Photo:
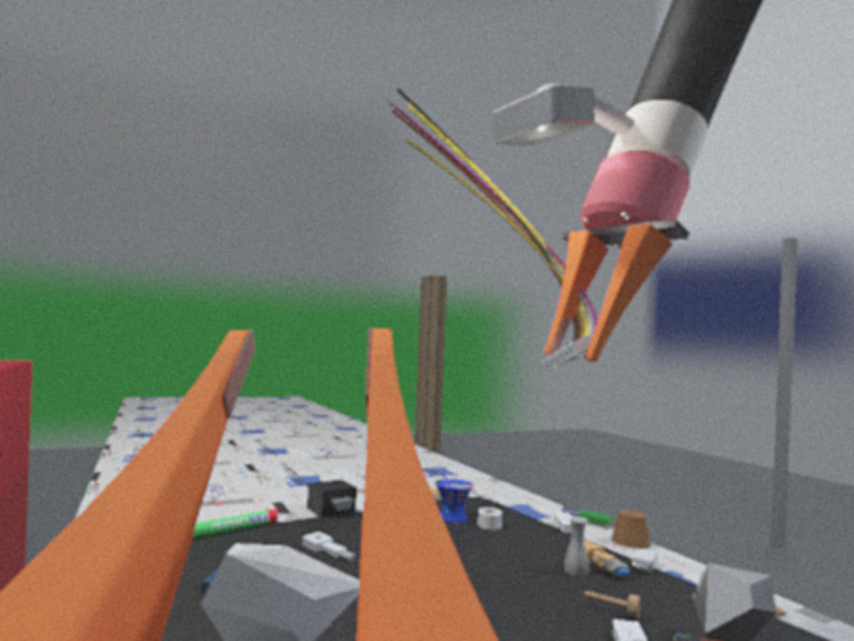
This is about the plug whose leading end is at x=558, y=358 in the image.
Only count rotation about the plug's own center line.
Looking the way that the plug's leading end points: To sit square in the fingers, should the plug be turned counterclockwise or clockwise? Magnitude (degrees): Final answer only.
counterclockwise, 29°
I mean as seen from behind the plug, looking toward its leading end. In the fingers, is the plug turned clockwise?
yes
